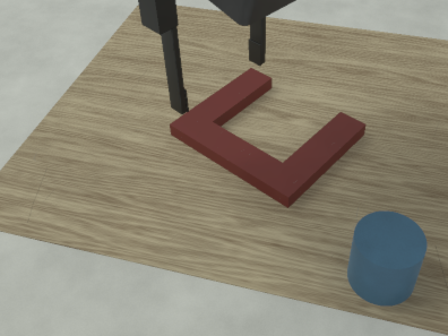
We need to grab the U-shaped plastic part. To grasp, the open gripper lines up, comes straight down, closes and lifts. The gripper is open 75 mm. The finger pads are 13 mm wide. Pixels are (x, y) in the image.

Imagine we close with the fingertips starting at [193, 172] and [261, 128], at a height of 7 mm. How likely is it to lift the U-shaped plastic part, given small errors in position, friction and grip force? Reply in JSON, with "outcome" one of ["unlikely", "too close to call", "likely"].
{"outcome": "likely"}
